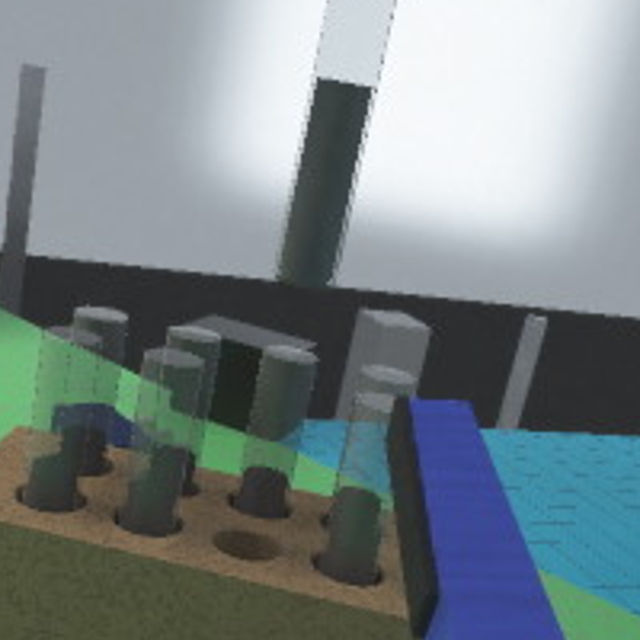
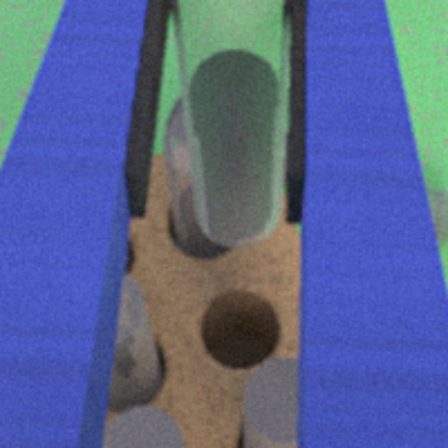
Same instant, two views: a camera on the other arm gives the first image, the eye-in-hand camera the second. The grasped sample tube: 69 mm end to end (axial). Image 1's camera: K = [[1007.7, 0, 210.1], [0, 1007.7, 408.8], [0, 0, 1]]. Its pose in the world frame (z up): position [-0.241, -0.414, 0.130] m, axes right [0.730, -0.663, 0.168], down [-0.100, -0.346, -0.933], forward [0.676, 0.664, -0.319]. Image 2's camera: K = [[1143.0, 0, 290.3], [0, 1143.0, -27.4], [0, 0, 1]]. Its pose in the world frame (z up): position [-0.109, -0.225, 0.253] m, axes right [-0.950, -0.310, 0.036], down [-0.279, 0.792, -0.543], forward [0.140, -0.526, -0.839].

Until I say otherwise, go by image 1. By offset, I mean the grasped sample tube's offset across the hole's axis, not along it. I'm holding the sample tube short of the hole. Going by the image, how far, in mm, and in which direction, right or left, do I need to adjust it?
0.9 mm, left
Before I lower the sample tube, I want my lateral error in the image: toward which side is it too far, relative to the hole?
The right.
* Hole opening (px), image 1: (246, 543)
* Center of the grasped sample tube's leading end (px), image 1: (303, 282)
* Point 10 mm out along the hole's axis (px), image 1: (254, 501)
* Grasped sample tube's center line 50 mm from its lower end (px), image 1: (357, 18)
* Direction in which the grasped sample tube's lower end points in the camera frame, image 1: [-0.17, 0.94, 0.31]
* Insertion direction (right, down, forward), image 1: [-0.17, 0.93, 0.32]
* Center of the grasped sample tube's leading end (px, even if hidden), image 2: (238, 209)
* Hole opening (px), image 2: (240, 328)
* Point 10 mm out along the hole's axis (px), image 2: (240, 312)
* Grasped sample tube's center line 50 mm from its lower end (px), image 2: (232, 41)
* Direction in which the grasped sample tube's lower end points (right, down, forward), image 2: [-0.02, 0.54, 0.84]
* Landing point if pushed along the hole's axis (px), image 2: (239, 323)
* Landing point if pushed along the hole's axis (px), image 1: (250, 544)
